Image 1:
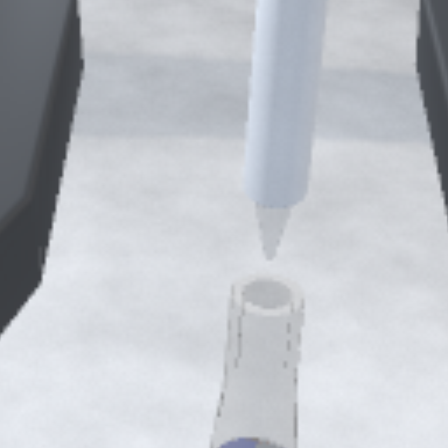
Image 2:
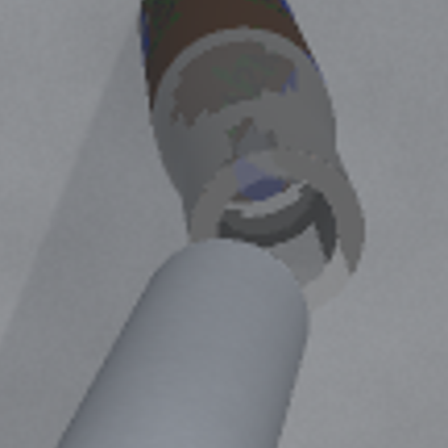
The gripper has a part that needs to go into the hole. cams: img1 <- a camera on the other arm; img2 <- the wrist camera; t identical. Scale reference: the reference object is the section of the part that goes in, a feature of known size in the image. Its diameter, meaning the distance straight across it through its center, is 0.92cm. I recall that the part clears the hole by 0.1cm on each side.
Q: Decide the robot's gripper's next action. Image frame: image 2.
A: Tilt the part's tail end 9 degrees right and 5 degrees away from the camera, pivoting on its tip. Move the part 3 mm right and 2 mm away from the camera. Then slide it straight in.
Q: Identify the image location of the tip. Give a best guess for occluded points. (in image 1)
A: [268, 258]
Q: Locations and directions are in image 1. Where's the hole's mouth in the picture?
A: [267, 293]
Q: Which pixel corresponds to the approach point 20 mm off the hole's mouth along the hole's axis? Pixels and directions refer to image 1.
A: [274, 212]
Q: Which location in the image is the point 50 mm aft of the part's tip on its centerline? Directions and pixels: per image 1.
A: [286, 65]
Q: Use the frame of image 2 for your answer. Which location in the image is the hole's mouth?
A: [277, 235]
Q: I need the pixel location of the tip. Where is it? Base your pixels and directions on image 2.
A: [250, 258]
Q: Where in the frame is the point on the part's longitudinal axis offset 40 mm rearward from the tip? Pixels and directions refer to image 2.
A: [189, 404]
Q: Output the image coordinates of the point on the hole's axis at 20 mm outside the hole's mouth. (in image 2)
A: [298, 305]
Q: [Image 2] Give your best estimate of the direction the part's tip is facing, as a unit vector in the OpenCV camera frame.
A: [0.17, -0.32, 0.93]
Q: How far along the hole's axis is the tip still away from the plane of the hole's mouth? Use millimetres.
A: 11 mm
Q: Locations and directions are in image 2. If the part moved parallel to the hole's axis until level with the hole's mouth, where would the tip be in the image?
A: [241, 222]
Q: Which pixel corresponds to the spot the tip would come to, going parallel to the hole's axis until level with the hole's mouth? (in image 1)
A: [264, 302]
